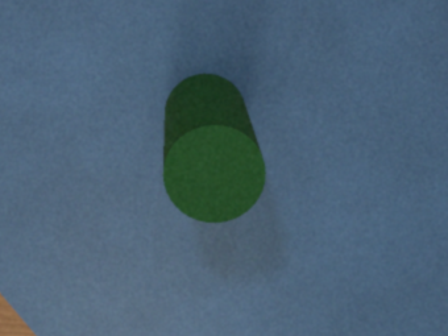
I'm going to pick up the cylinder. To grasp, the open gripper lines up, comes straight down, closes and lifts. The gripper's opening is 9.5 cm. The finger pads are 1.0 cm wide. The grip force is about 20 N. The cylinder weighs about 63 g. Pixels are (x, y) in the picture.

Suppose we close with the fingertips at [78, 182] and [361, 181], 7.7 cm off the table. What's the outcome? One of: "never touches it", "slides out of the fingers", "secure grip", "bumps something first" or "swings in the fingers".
never touches it
